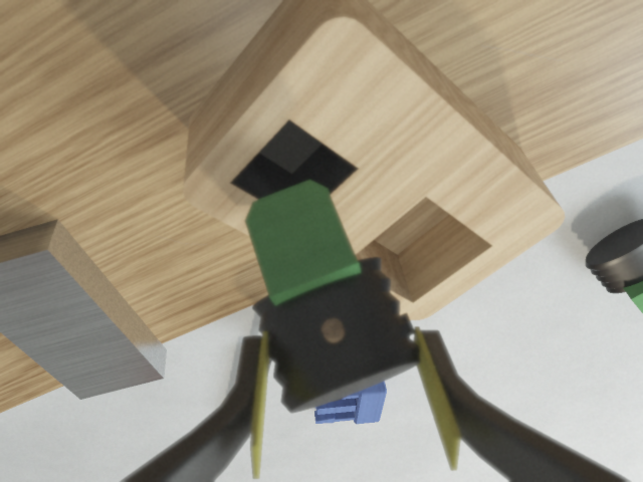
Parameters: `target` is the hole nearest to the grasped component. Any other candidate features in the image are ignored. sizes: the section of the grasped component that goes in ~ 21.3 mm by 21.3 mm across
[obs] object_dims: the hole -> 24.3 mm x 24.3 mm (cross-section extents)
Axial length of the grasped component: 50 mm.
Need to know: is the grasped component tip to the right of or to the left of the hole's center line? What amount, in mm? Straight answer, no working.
3 mm left
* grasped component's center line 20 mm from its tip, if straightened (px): [294, 259]
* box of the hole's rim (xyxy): [229, 118, 359, 223]
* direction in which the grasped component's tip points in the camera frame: [-0.33, -0.84, 0.43]

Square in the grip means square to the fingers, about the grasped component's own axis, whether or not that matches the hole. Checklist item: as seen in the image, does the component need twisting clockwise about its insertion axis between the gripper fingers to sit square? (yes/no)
Yes

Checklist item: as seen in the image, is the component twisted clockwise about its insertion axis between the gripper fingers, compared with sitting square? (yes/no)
No

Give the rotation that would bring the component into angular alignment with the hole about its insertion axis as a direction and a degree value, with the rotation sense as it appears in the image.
anticlockwise 34.3 deg

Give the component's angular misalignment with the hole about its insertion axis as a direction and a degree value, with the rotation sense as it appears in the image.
clockwise 34.3 deg
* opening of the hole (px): [294, 175]
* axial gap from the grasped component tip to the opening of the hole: 6 mm
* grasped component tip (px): [287, 205]

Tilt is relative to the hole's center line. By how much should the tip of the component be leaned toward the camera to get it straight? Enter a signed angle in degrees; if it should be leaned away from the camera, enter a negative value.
-18.6°
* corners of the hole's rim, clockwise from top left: [289, 118], [359, 168], [299, 223], [229, 183]
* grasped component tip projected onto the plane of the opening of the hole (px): [285, 191]

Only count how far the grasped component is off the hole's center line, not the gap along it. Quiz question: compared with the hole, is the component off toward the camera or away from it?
Away from it

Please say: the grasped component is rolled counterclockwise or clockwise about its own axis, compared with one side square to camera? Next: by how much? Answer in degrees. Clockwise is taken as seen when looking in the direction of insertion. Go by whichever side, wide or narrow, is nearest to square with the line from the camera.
1.6° counterclockwise

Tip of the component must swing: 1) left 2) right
2

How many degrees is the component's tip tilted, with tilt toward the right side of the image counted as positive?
-11.1°
